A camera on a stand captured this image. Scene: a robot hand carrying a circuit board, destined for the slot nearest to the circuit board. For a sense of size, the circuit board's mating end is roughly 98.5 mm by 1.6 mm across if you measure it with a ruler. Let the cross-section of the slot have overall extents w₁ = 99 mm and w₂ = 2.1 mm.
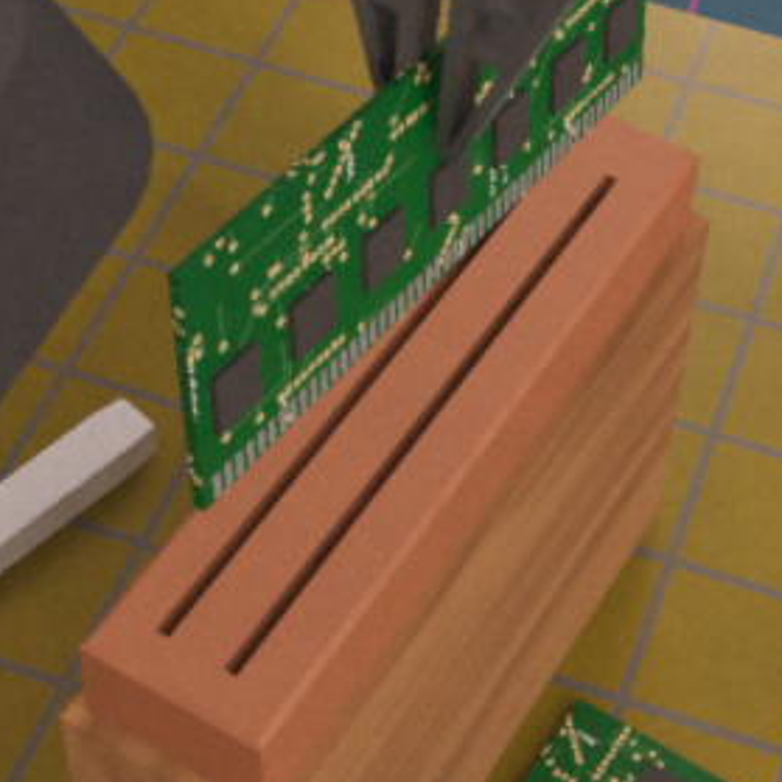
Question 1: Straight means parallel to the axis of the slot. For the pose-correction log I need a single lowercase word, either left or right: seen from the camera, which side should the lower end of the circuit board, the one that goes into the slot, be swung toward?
left
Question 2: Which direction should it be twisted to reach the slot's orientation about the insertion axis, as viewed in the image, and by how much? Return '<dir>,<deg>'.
counterclockwise,2
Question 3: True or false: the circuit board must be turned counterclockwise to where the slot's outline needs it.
True
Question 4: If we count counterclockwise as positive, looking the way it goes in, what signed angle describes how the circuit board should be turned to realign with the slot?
2°
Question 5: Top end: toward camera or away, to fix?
toward
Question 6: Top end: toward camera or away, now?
away
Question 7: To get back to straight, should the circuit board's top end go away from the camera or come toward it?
Toward
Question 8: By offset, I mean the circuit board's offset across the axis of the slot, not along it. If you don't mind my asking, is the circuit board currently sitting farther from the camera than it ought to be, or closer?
closer
